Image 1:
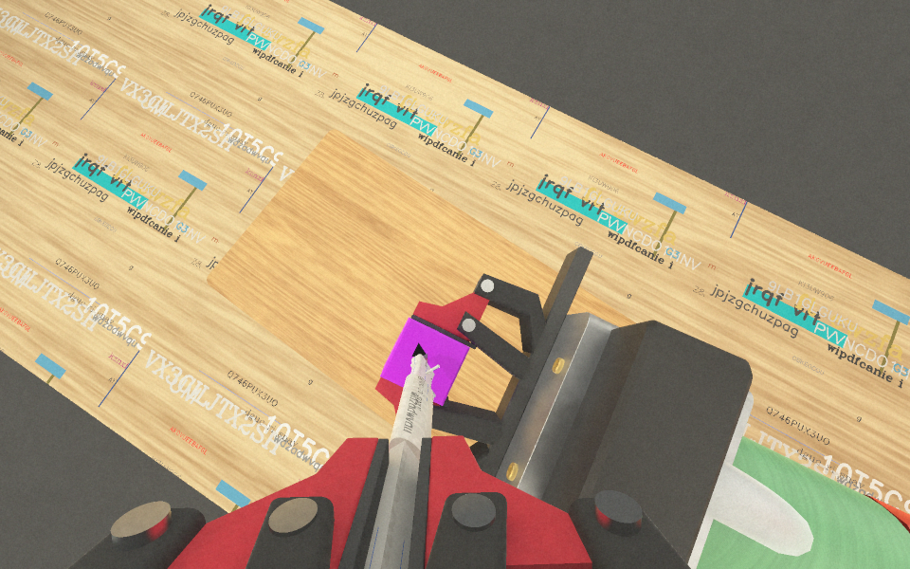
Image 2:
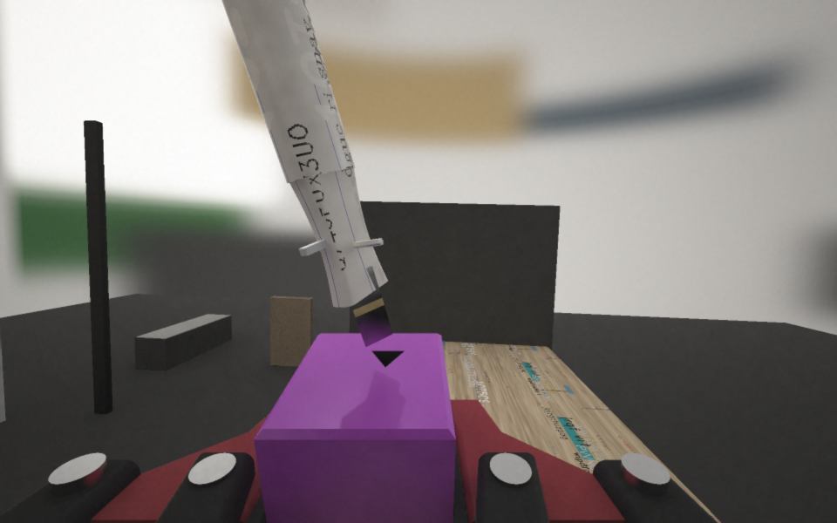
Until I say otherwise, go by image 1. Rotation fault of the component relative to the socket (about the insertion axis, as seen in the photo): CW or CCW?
CW

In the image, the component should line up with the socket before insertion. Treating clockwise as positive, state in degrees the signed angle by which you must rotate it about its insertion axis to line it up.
-31°

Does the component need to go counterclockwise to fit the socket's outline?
Yes

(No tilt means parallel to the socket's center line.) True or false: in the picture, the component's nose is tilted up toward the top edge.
True

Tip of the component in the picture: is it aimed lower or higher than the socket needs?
higher

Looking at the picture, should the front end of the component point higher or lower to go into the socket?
lower

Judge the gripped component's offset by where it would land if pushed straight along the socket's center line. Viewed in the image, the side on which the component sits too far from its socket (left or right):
Right

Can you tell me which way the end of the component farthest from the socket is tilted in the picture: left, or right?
Left

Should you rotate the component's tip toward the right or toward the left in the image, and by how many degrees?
Toward the left, 6°

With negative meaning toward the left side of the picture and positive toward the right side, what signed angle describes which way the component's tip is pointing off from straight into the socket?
+6°

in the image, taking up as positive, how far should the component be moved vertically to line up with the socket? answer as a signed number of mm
+1.9 mm

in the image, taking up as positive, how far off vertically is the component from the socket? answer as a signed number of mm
-1.9 mm
